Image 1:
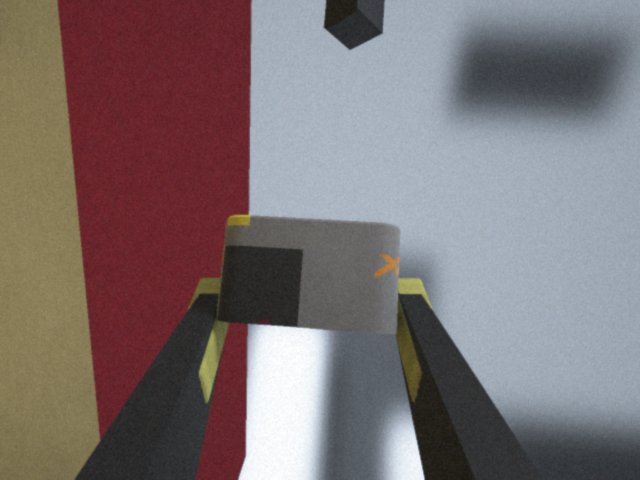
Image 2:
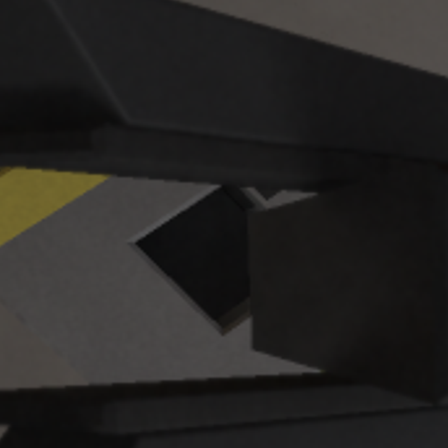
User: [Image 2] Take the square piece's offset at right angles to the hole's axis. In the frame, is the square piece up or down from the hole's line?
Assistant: It's down from the line in the frame.

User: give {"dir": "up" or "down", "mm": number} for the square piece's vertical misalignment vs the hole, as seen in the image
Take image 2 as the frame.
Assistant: {"dir": "down", "mm": 4.5}

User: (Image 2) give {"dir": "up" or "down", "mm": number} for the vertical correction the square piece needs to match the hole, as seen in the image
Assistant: {"dir": "up", "mm": 4.5}

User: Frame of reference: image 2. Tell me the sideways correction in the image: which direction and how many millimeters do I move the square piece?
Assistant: Left, 3.2 mm

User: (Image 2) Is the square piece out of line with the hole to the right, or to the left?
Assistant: right

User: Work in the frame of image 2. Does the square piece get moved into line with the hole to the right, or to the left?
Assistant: left
